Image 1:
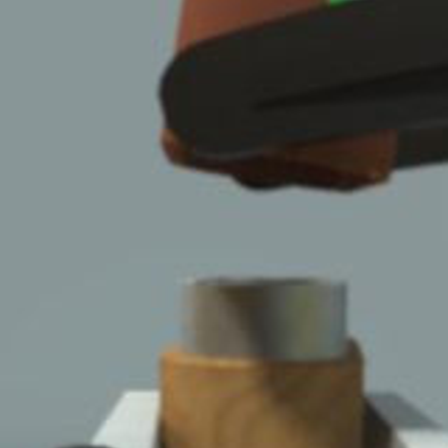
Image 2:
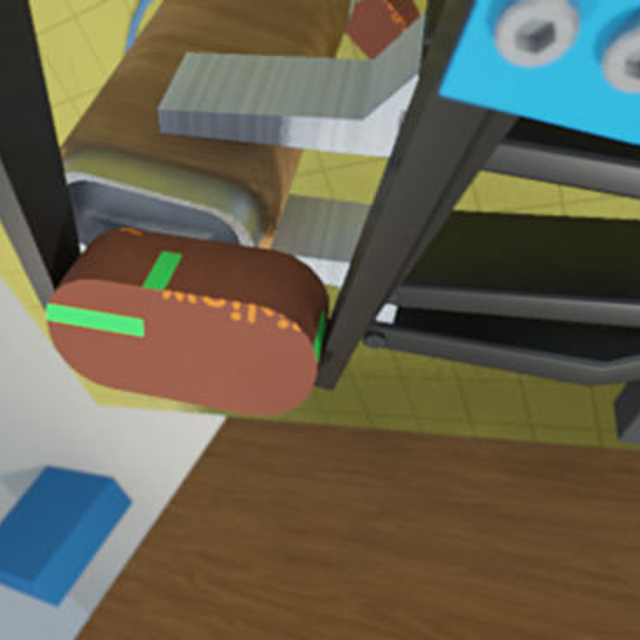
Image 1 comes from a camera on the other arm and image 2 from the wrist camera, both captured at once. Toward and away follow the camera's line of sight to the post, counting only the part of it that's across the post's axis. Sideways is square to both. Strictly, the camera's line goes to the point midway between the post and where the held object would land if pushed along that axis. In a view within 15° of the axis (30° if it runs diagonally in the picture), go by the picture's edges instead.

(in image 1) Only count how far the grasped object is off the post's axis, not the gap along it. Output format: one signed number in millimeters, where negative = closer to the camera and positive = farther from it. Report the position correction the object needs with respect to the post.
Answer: 15.0

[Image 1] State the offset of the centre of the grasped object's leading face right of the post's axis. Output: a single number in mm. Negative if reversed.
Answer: -0.4

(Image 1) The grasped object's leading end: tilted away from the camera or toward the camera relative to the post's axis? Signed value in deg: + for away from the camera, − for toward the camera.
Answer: +1

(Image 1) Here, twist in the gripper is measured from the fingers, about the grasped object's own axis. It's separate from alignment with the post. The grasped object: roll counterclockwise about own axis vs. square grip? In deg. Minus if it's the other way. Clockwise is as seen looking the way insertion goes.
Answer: +7

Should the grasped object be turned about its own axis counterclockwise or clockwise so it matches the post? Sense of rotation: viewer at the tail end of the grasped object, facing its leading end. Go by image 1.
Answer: Clockwise

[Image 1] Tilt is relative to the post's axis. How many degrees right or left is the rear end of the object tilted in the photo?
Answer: 8° right.

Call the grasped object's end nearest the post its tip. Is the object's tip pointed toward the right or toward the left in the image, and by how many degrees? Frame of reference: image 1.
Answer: Toward the left, 8°

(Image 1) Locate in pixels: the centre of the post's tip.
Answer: (269, 280)

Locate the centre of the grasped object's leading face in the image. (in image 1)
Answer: (267, 171)

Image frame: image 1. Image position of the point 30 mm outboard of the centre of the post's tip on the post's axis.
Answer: (271, 54)

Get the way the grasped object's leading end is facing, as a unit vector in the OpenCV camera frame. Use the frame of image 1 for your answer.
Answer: [-0.15, 0.96, 0.23]

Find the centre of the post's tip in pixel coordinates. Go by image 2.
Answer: (148, 232)

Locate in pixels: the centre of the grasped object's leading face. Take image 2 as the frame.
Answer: (202, 295)

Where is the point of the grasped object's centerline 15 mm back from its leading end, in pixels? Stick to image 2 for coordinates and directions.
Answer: (180, 345)

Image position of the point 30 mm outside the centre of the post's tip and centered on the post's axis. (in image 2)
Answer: (93, 341)

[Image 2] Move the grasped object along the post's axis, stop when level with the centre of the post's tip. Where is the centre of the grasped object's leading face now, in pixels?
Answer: (221, 250)

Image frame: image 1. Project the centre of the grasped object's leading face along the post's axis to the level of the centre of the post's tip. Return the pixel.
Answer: (266, 283)
